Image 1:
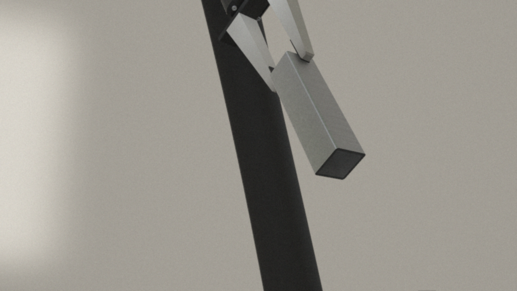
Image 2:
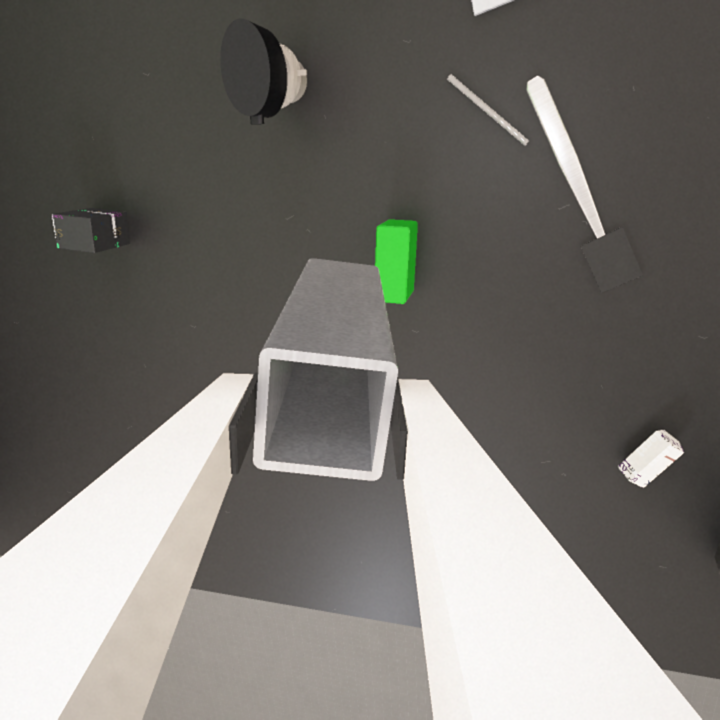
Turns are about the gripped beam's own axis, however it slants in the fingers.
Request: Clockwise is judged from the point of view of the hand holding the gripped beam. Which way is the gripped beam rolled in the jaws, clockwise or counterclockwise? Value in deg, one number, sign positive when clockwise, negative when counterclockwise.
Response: 4.9

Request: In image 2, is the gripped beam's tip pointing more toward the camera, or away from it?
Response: away

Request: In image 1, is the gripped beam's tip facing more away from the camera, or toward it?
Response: toward
